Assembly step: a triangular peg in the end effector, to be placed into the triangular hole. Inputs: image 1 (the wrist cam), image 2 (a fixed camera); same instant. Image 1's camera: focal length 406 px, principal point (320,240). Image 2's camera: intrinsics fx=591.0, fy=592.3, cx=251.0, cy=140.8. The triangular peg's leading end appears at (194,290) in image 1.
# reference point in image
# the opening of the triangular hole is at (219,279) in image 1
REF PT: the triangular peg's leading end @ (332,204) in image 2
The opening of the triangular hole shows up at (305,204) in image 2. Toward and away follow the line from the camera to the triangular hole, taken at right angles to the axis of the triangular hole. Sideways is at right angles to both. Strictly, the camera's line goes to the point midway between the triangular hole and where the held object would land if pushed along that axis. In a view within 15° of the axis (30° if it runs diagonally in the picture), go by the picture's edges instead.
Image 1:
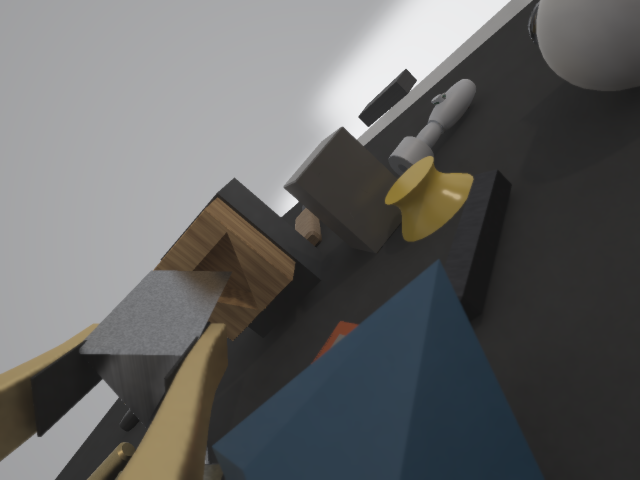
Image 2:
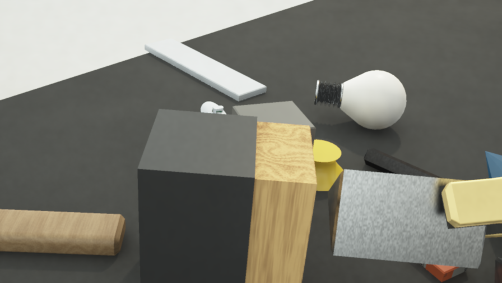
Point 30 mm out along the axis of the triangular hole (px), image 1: (200,312)
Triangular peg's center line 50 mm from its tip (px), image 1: (147,364)
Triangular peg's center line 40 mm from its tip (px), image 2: (434,214)
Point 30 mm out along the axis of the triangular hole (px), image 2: (379,210)
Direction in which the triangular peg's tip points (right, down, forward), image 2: [-1.00, -0.09, -0.01]
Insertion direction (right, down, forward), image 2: [-1.00, -0.08, -0.01]
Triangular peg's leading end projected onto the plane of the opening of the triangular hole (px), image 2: (308,202)
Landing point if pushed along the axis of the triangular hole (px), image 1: (200,281)

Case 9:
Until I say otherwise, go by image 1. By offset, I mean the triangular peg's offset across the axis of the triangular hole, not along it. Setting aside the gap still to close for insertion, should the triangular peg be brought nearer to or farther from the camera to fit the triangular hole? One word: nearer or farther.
nearer

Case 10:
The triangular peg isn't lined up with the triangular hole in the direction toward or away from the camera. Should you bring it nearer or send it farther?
Nearer

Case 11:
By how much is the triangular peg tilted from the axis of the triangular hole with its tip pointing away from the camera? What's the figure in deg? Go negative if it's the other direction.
-1

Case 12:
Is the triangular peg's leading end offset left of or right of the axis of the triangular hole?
Left

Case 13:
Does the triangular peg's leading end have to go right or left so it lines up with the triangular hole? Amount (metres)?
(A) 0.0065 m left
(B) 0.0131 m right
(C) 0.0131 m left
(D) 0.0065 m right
D
